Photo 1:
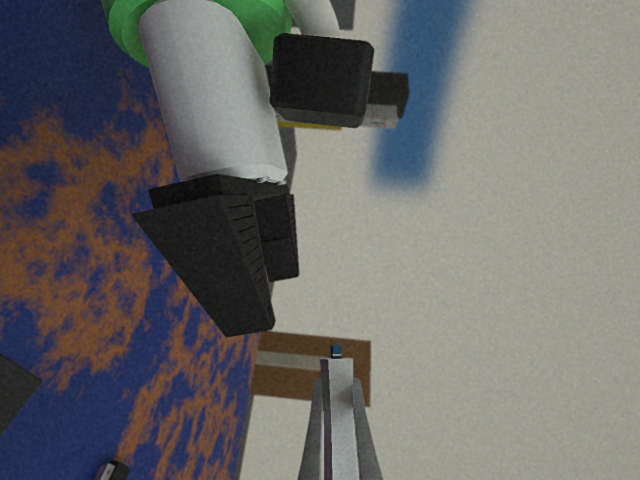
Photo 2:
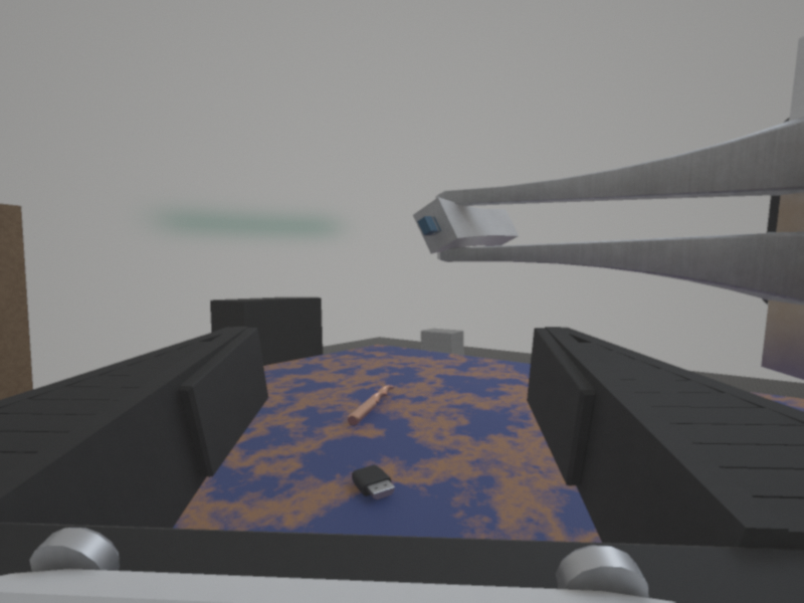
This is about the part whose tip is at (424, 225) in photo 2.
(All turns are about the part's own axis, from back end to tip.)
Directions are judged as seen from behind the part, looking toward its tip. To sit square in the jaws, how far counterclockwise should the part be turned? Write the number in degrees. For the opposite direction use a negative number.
26
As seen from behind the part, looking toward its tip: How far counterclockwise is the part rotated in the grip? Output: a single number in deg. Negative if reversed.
-26
